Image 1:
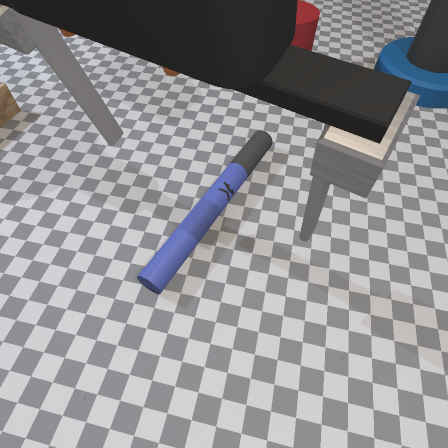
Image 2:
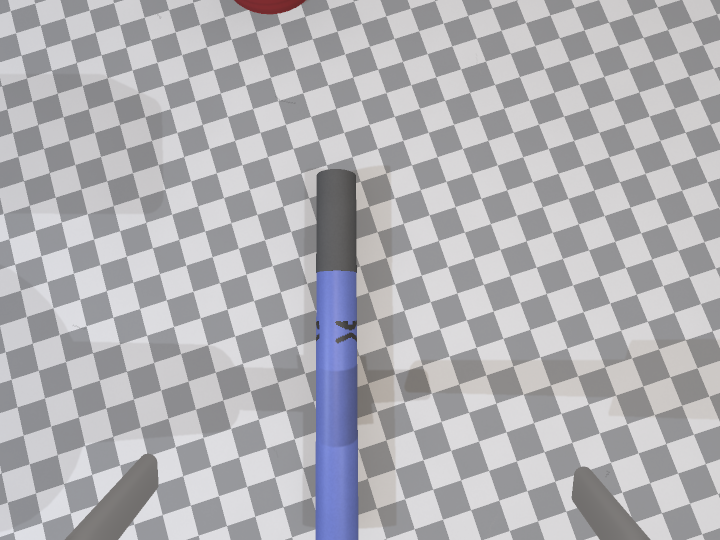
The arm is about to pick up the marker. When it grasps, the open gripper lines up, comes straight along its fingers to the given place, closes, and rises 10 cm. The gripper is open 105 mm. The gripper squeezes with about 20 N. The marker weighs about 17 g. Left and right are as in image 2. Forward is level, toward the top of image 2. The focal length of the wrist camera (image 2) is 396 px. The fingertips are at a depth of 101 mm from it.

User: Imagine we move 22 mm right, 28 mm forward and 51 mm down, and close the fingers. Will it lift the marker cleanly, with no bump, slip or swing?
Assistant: Yes

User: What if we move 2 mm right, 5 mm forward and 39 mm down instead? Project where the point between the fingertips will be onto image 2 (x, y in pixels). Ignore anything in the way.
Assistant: (371, 416)

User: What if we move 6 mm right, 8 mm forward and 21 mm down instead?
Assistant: (384, 423)
